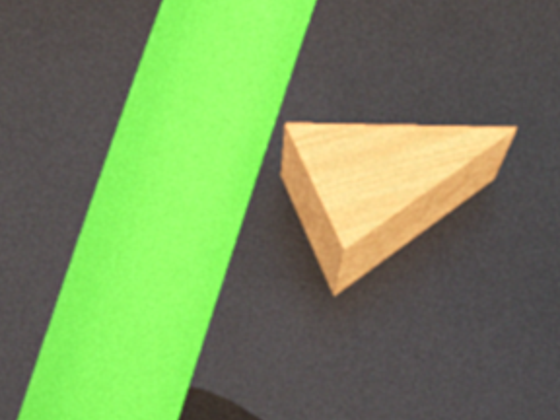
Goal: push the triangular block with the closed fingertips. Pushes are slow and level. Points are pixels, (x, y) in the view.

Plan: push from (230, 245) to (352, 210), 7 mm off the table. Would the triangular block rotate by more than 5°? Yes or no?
No
